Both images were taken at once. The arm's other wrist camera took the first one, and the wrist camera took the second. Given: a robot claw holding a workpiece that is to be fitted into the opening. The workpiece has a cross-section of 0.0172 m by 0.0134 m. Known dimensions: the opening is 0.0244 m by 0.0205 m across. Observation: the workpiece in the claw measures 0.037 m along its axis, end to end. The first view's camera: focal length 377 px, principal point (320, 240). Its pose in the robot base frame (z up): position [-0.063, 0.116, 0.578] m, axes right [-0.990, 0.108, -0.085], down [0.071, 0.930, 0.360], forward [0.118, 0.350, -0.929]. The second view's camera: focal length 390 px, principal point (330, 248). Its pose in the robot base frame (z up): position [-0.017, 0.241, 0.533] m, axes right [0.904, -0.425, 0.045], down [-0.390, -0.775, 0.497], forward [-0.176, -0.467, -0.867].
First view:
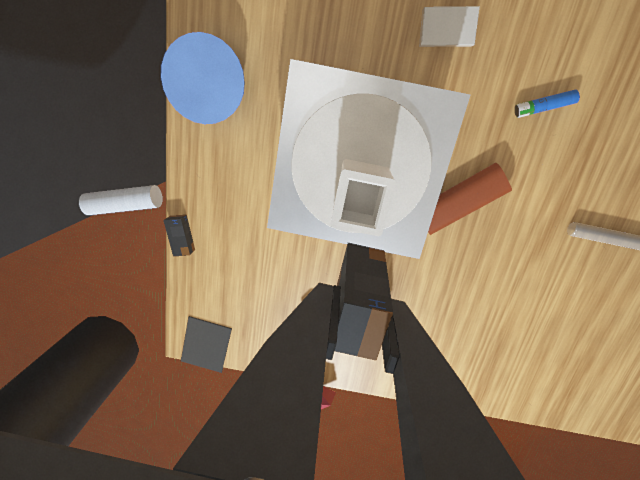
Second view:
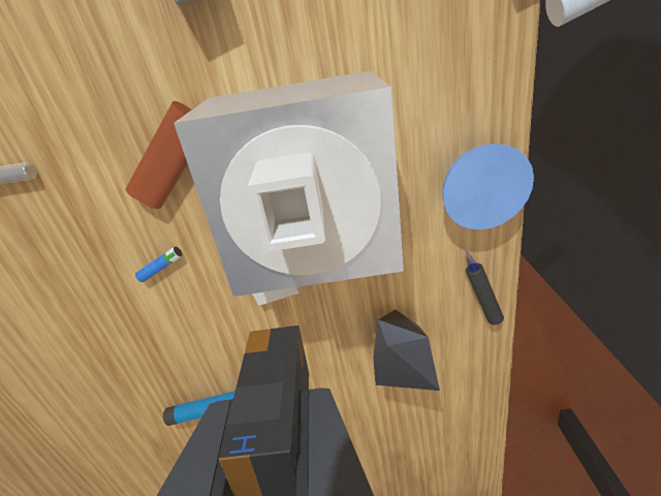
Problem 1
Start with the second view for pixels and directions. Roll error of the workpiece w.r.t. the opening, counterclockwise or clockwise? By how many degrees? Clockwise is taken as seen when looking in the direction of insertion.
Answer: 1° clockwise
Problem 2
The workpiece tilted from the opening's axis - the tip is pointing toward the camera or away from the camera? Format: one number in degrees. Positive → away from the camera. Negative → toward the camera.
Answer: 4
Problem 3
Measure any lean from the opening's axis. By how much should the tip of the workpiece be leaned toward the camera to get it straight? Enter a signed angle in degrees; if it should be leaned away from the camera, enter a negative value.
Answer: 4°
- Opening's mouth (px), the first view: (362, 203)
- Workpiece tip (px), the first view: (360, 266)
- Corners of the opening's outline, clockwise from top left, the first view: (349, 180), (384, 187), (374, 226), (340, 219)
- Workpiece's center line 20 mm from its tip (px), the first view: (360, 297)
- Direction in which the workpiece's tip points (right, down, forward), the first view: [0.09, -0.42, 0.90]
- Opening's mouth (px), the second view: (287, 215)
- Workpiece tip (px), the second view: (280, 352)
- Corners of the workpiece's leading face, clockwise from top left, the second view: (250, 330), (299, 324), (309, 372), (263, 378)
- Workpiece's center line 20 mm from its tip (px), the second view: (273, 411)
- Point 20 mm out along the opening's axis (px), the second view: (284, 235)
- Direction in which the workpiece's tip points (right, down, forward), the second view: [-0.03, -0.44, 0.90]
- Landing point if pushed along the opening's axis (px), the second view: (292, 216)
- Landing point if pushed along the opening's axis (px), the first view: (358, 201)
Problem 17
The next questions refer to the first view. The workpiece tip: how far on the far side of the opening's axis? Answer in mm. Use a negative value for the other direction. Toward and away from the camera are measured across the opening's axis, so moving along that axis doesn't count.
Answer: -1.4
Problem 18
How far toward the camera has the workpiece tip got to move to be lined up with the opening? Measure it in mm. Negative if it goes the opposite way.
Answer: -1.4
